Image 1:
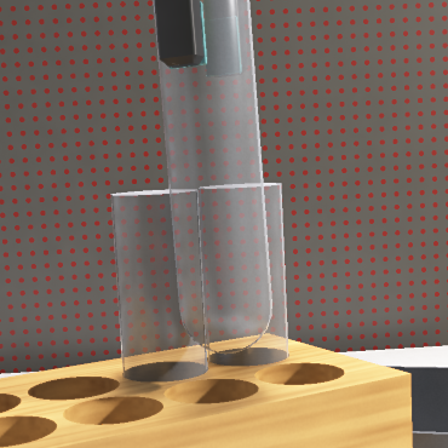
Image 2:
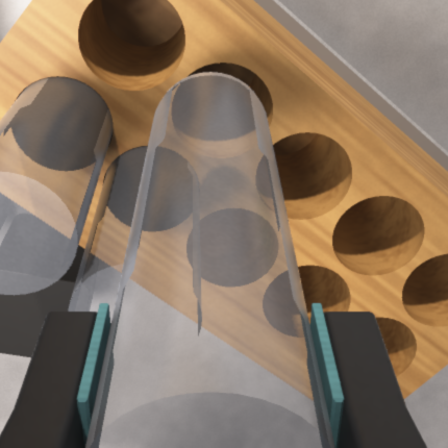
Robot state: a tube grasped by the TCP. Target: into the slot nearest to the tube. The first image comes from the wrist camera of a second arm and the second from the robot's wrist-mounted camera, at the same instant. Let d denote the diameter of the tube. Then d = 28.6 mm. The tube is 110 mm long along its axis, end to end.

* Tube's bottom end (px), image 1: (229, 352)
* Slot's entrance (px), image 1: (211, 390)
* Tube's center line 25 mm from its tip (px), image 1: (223, 271)
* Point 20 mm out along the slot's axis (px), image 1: (208, 326)
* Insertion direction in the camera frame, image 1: [0.05, 0.99, 0.14]
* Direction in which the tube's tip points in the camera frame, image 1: [0.08, 0.99, 0.10]
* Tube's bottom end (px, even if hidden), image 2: (210, 108)
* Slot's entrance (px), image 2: (222, 111)
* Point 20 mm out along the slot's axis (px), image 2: (225, 138)
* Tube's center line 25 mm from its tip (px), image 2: (210, 149)
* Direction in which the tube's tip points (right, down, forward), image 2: [0.00, -0.44, 0.90]
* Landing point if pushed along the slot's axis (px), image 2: (209, 94)
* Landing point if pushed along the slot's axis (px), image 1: (231, 388)

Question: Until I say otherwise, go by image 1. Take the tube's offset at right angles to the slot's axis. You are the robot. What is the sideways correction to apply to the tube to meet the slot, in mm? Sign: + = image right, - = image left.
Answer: -6.2 mm

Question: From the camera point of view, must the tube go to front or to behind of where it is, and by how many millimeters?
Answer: To front, 1.6 mm

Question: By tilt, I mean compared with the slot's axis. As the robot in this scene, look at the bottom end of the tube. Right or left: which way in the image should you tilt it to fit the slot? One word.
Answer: left

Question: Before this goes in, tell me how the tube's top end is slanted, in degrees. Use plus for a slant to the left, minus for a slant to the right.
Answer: +2°

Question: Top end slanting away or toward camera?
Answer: away

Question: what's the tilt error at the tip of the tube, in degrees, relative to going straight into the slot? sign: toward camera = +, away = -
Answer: +2°
